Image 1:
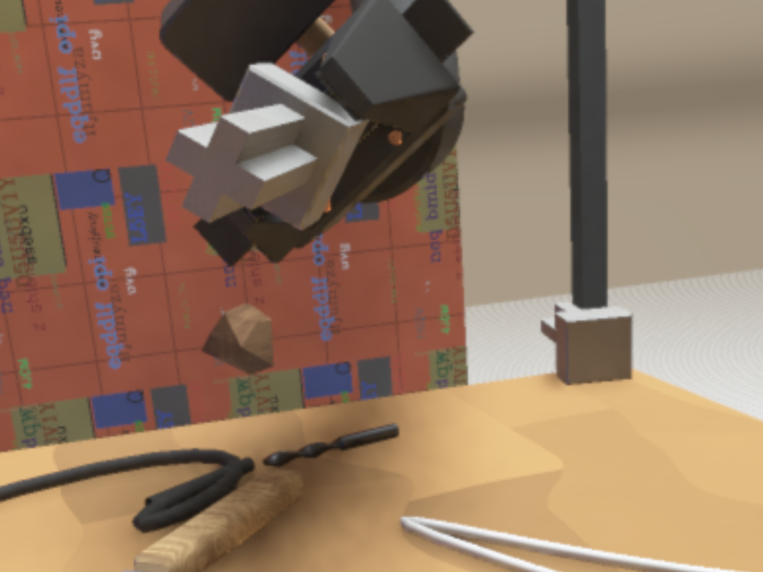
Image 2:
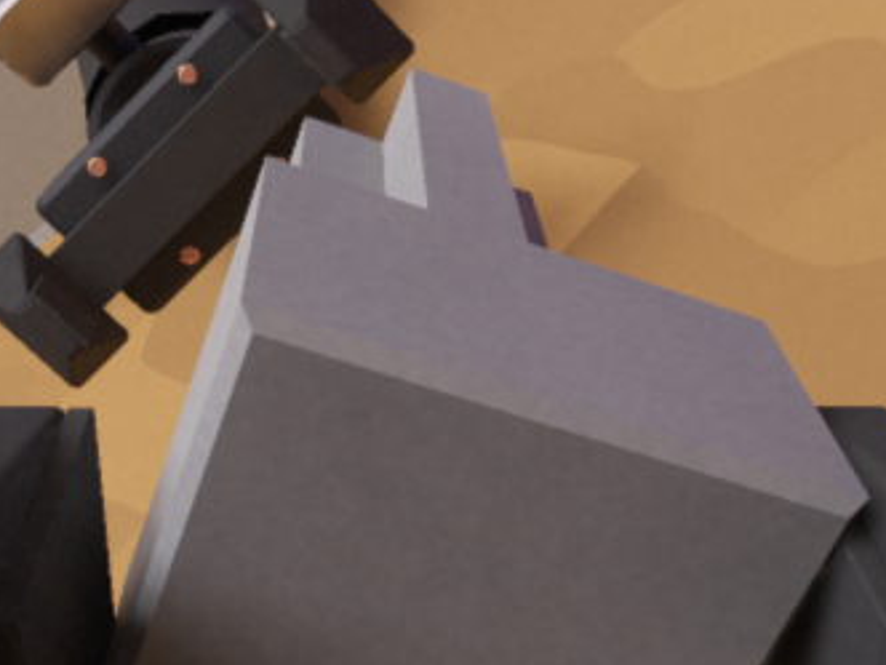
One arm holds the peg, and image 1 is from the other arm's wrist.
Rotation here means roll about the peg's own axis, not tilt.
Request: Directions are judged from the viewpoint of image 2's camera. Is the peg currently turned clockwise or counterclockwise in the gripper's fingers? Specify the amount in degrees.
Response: clockwise, 19°

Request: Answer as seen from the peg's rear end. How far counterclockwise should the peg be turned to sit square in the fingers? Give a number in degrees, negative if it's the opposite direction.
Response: 19

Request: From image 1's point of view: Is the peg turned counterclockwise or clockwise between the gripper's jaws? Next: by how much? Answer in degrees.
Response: counterclockwise, 19°
